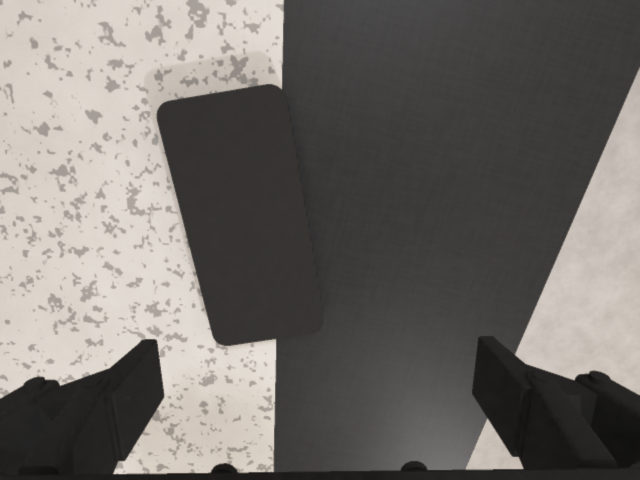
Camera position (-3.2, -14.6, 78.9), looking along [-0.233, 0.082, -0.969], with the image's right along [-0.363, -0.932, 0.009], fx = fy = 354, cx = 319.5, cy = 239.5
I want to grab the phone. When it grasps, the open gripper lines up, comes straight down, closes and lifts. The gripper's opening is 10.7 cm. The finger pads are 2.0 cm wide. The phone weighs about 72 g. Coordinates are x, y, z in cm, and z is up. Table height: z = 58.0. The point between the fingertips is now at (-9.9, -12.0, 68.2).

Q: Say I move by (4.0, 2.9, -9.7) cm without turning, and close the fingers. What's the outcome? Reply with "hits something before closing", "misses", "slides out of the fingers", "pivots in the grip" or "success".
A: success

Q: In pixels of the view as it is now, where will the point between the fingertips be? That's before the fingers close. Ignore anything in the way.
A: (247, 229)
